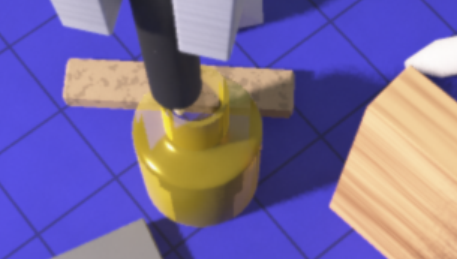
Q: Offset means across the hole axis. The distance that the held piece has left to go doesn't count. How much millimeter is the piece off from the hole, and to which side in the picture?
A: 4.5 mm to the left
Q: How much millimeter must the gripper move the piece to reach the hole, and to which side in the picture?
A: 4.5 mm to the right
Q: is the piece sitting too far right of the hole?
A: no
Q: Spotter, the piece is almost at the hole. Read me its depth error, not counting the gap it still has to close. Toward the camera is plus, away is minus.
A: +8.3 mm
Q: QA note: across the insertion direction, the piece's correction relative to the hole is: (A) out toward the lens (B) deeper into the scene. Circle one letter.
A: B
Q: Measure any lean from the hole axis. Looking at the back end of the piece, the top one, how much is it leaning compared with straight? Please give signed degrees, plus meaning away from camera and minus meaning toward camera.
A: -3°
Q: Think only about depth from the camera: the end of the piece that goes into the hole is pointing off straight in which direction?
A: Away from the camera
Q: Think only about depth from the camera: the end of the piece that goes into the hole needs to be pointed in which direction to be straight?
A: Toward the camera
